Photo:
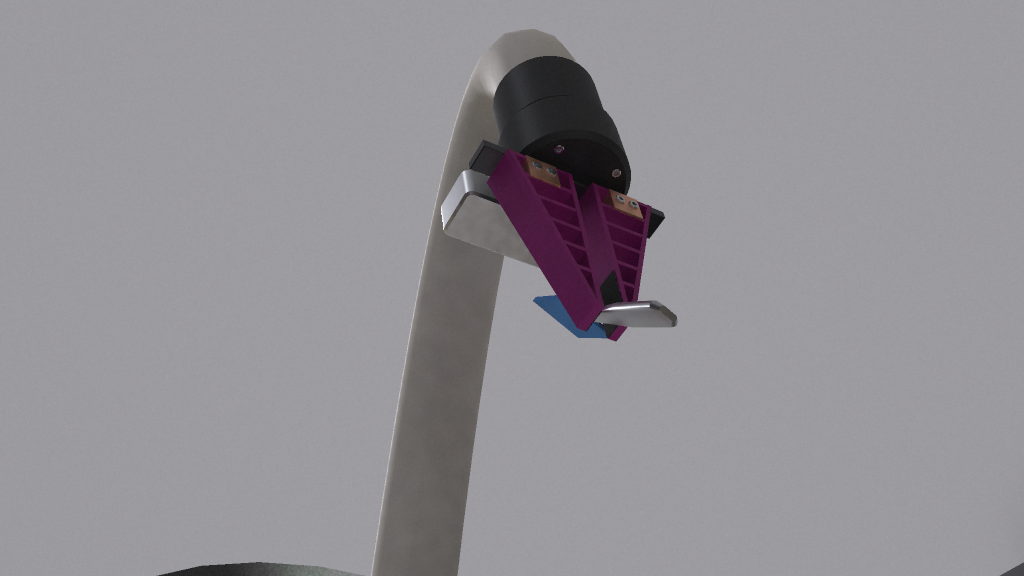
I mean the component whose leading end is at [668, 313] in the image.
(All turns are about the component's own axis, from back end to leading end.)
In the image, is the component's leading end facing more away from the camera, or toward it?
toward

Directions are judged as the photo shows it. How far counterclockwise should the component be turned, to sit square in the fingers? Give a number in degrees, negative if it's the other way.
+20

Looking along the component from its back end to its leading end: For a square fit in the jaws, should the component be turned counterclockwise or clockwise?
clockwise
